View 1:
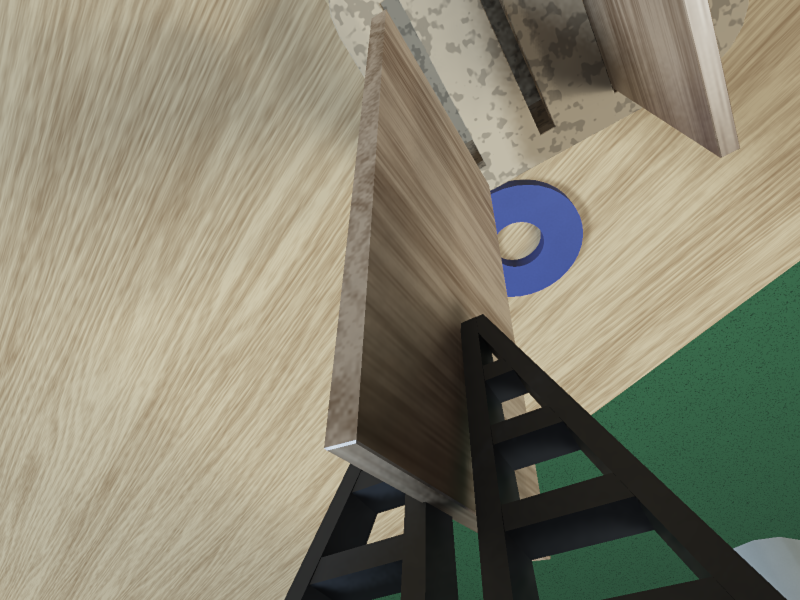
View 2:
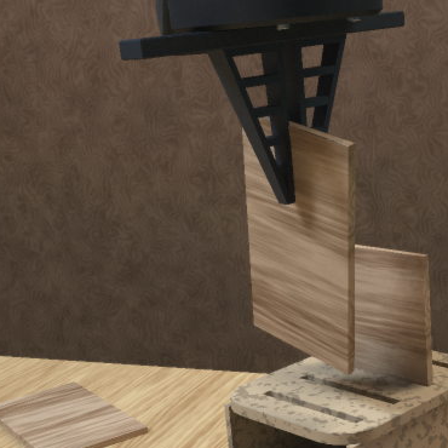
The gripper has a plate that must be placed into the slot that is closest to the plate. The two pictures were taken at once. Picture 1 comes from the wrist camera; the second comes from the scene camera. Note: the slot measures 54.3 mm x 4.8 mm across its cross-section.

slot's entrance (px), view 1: (437, 91)
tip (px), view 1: (438, 113)
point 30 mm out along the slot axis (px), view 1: (446, 121)
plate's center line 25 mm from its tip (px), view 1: (443, 176)
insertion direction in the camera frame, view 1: [-0.01, -0.58, 0.81]
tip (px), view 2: (302, 347)
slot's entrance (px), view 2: (310, 405)
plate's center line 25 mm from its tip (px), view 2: (300, 294)
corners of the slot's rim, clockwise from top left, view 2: (262, 393), (270, 390), (364, 419), (356, 423)
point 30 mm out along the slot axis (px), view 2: (305, 336)
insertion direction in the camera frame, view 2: [0.06, 0.96, 0.27]
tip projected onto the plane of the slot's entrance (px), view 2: (306, 405)
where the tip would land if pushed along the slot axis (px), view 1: (432, 89)
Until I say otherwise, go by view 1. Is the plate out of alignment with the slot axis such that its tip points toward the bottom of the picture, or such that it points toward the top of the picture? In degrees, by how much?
15° up
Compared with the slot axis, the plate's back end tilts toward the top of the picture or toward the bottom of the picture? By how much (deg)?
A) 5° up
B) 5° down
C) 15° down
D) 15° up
C
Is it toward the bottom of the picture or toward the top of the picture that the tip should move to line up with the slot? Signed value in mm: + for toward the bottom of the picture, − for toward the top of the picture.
0.8
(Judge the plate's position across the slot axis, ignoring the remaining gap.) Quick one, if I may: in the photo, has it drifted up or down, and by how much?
Up, 0.8 mm
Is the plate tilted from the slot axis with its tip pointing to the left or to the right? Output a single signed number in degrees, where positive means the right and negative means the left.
1
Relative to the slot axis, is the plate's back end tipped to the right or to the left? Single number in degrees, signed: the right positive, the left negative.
-1
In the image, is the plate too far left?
Yes
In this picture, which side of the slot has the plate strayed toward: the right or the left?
It has strayed toward the left.
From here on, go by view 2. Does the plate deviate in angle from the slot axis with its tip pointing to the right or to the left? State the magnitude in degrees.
2° left
